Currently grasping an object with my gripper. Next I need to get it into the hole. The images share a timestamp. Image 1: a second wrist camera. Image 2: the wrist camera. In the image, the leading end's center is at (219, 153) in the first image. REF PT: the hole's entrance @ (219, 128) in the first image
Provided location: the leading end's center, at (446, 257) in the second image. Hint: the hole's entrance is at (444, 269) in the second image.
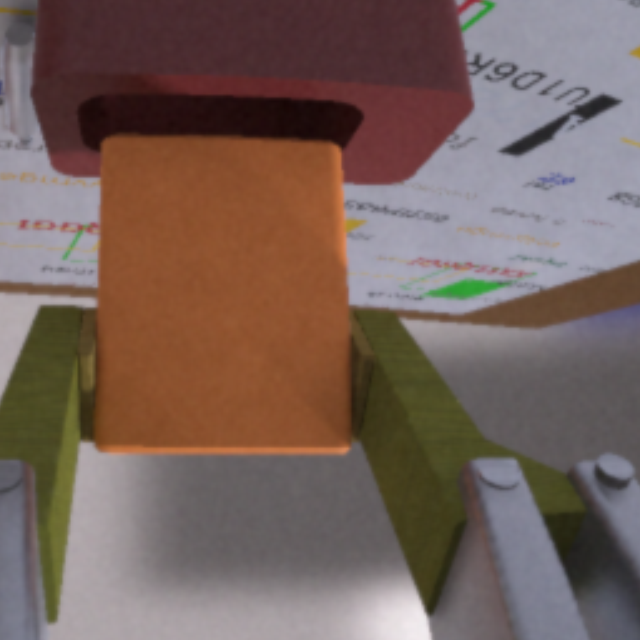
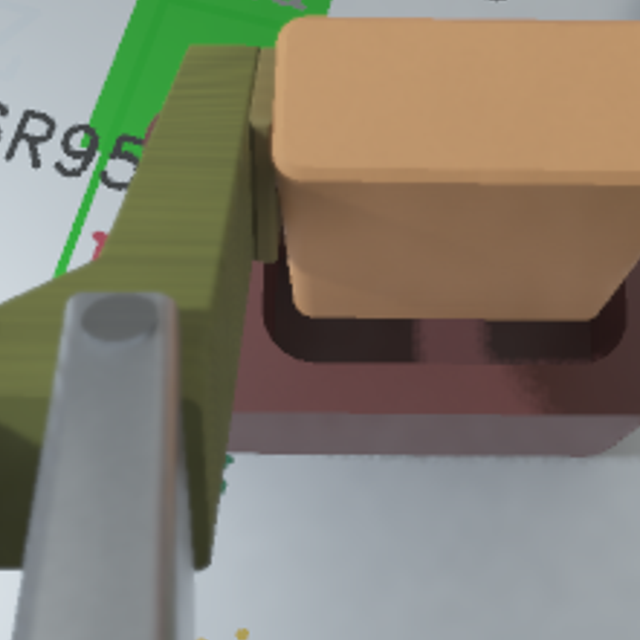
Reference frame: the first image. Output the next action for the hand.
It's lined up and straight, so guide it straight in.
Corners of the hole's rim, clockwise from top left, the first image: (73, 93), (374, 103), (337, 161), (84, 155)
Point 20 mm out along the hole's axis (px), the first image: (221, 250)
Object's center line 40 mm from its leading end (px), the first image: (221, 413)
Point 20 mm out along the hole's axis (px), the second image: (457, 215)
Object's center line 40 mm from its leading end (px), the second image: (482, 122)
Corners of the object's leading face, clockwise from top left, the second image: (304, 202), (587, 205), (595, 315), (300, 311)
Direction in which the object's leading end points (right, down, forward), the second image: [-0.02, 0.41, 0.91]
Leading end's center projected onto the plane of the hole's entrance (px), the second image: (444, 267)
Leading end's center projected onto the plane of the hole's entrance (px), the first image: (218, 129)
